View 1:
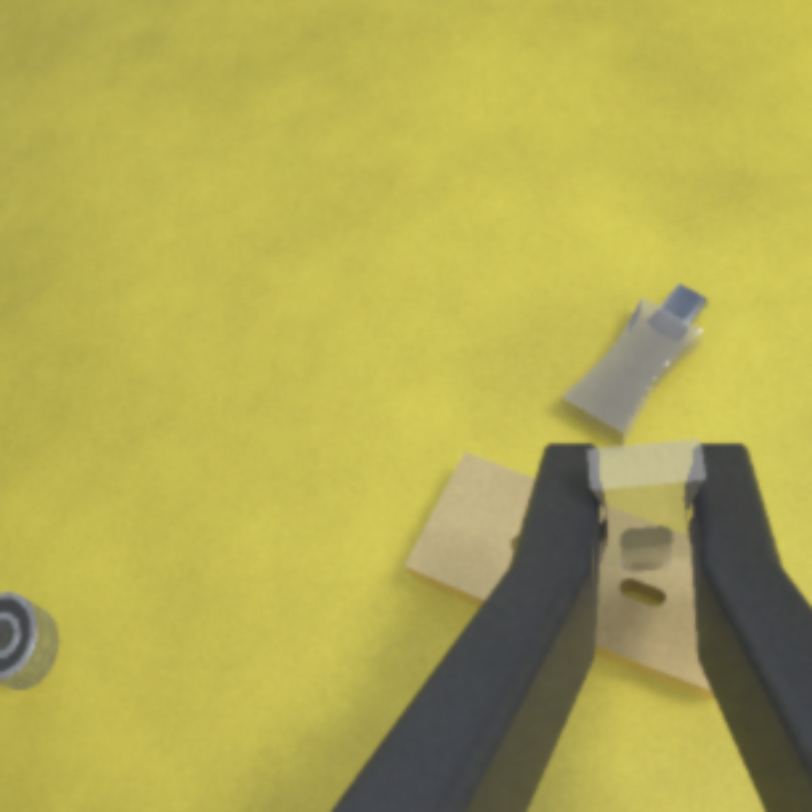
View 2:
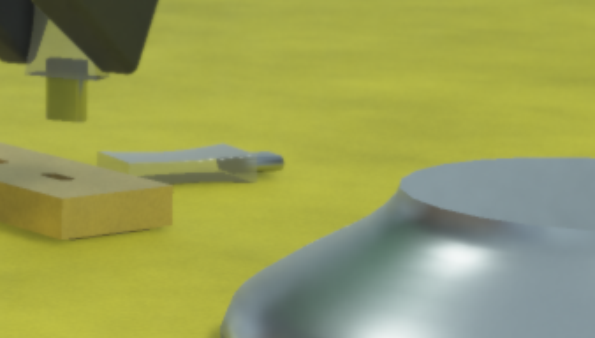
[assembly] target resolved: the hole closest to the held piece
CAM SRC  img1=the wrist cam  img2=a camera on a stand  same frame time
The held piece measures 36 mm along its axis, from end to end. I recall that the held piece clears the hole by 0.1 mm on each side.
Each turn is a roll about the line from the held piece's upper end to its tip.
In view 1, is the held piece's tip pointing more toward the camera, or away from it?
away
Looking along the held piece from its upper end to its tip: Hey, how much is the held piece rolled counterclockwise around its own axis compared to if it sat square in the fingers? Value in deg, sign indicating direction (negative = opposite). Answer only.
6
